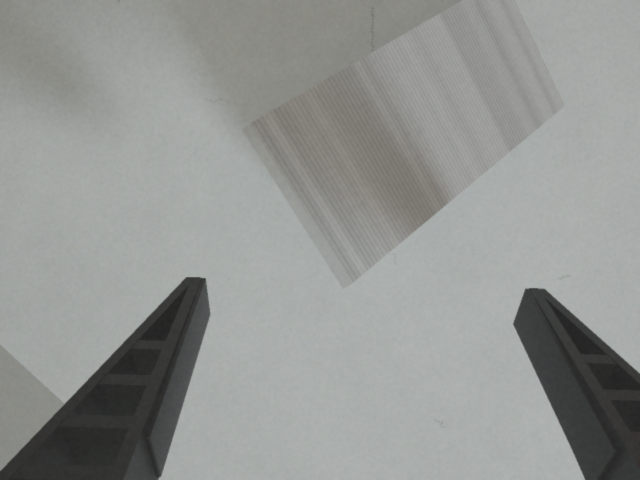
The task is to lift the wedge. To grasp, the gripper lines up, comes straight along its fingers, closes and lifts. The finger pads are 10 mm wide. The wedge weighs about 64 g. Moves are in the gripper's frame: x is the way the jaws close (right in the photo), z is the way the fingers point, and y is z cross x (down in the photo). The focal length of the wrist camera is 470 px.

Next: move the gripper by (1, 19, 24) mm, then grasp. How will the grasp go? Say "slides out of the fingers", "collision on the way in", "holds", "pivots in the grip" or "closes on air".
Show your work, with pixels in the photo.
Open fingertips: (236, 291) and (472, 298)
Their height above the table: 19 mm
Way in: clear.
Between the pads: nothing. They close 7 mm to the side of it.
Answer: closes on air
